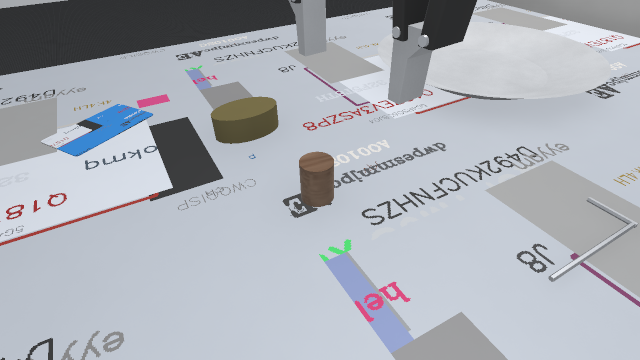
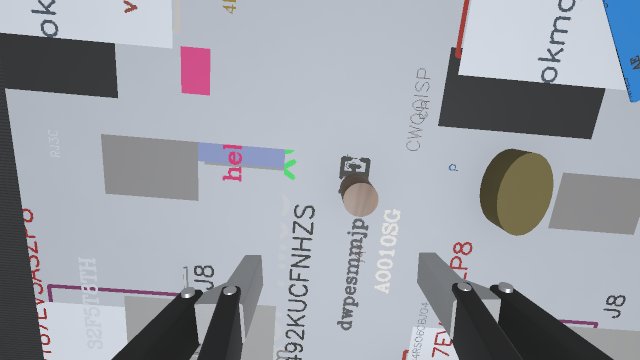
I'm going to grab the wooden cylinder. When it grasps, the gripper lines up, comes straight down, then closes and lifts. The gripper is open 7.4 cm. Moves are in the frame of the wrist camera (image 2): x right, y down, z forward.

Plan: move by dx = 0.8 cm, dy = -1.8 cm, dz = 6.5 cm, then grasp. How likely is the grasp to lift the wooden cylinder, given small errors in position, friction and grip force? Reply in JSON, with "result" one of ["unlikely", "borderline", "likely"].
{"result": "borderline"}
